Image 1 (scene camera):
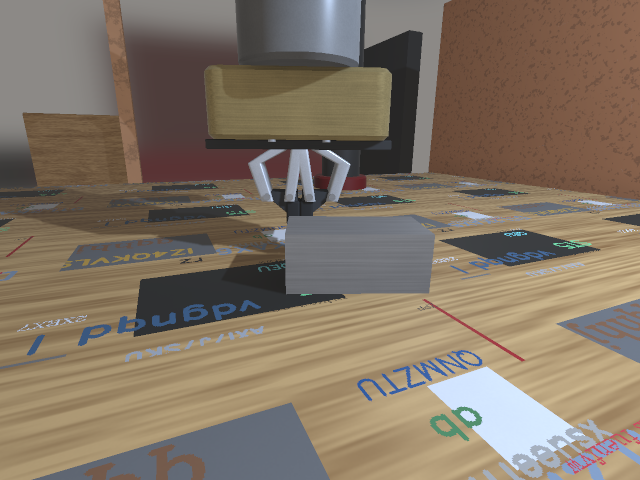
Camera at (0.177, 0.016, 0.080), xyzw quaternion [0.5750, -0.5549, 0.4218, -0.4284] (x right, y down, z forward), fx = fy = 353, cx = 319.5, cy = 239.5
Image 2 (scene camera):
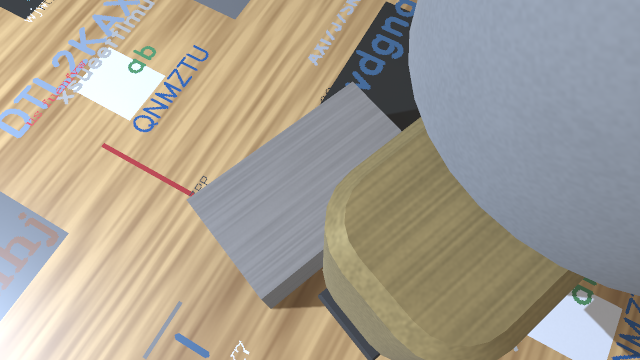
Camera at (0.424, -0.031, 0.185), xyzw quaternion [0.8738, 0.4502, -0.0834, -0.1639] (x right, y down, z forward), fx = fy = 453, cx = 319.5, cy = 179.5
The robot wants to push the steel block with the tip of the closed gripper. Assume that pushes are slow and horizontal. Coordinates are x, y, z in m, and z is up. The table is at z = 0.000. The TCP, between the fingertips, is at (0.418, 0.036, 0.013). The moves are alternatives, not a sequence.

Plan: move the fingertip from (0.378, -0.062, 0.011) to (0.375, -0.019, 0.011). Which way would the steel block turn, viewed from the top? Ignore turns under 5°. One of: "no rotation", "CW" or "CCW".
no rotation

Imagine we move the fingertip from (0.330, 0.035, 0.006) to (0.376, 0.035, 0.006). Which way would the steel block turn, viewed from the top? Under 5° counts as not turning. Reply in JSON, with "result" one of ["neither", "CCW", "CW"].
{"result": "CW"}

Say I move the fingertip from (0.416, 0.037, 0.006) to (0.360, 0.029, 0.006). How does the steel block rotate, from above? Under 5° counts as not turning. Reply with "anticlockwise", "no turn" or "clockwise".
anticlockwise

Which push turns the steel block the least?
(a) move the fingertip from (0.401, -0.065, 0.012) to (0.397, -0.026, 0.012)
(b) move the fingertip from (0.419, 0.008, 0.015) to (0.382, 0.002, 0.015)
(b)

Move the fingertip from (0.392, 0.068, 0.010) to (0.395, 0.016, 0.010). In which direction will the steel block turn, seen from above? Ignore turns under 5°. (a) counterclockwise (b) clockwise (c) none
b

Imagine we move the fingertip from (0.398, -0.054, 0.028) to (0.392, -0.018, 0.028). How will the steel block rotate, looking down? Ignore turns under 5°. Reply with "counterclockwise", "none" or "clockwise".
counterclockwise

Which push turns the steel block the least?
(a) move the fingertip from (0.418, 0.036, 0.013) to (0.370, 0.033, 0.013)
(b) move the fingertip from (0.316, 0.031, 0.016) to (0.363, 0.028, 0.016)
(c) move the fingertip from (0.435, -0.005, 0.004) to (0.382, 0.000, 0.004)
(c)

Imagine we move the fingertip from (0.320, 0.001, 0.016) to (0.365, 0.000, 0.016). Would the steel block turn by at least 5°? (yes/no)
no

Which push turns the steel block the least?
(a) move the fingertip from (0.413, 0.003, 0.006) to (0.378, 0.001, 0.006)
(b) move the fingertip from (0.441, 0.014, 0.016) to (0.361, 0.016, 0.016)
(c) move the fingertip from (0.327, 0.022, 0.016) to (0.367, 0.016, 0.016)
(a)
